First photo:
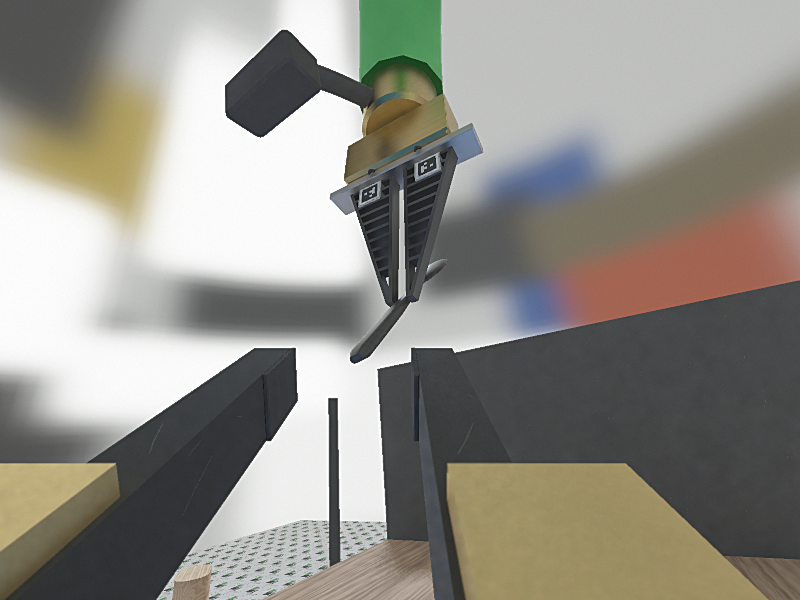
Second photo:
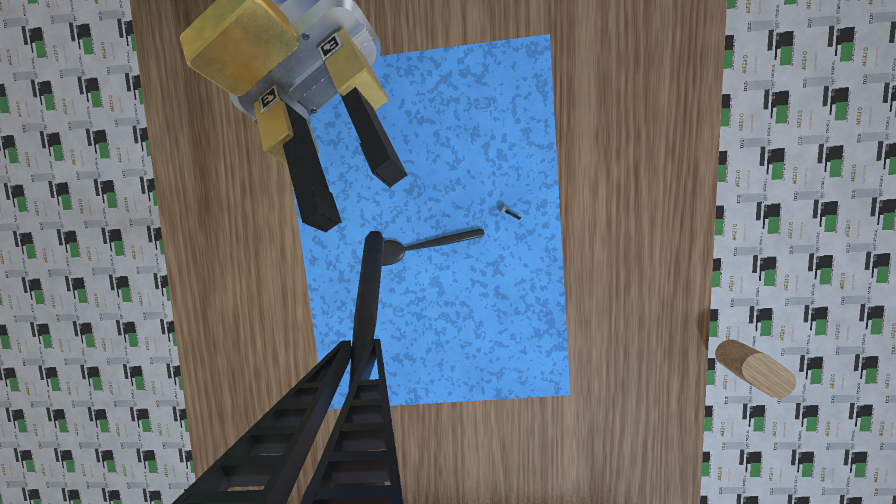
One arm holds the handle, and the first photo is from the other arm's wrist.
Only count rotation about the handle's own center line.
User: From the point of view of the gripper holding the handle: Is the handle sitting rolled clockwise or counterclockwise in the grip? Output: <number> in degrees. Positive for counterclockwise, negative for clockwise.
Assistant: -10.2

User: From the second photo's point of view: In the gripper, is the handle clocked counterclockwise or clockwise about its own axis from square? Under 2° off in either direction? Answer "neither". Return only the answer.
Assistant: Clockwise

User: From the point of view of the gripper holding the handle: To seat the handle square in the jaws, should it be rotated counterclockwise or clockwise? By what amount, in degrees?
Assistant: Counterclockwise, 10.2°

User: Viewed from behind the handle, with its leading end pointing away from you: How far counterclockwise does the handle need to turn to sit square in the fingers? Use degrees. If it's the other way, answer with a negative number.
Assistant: 10.2
